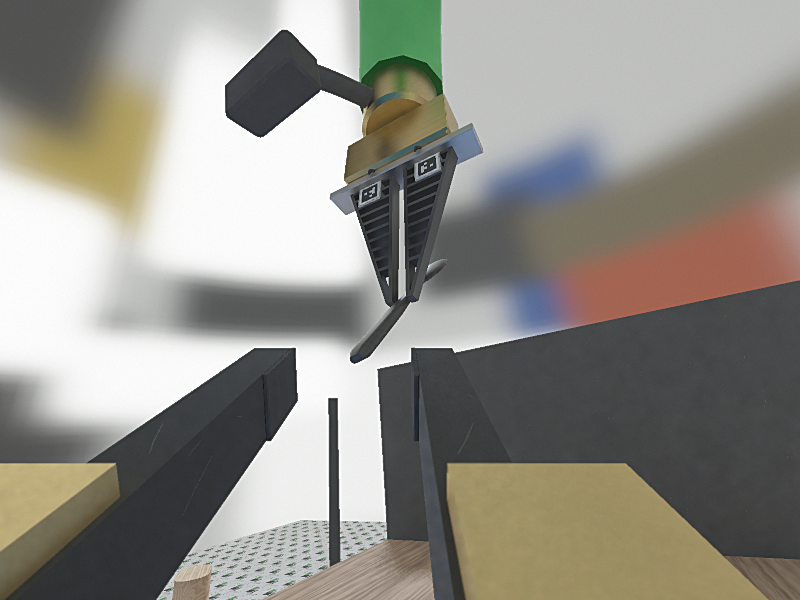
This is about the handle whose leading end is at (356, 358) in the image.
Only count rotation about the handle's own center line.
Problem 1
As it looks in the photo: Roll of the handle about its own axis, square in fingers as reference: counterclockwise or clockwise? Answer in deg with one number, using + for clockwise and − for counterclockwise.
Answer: -10
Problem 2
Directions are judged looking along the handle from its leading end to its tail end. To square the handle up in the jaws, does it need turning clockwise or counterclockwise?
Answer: clockwise
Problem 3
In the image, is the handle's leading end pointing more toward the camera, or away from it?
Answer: toward
